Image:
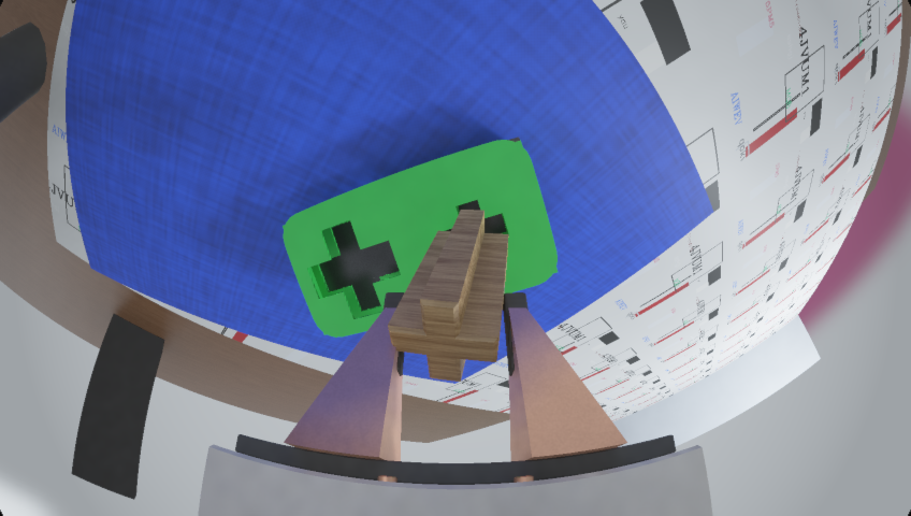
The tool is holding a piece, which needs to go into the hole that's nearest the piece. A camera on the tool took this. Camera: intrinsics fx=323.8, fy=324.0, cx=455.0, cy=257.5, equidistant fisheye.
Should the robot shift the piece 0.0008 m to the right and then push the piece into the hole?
No. Swing the piece's back end 6° to the right and 17° toward the top of the picture, pivoting on its tip. Turn it 18° anticlockwise, as seen from its back end. Then make that move, and slide it straight in.

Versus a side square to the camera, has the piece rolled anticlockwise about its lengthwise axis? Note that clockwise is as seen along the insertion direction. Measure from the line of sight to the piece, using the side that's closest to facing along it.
yes
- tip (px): (473, 241)
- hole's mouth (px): (475, 232)
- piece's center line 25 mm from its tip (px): (465, 268)
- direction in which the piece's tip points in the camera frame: [0.18, -0.49, 0.86]
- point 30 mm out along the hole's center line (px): (474, 241)

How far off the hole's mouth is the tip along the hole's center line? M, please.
Hard to tell when looking along the axis: about 0.0230 to 0.0420 m. A side view would settle it.
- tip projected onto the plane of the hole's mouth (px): (474, 233)
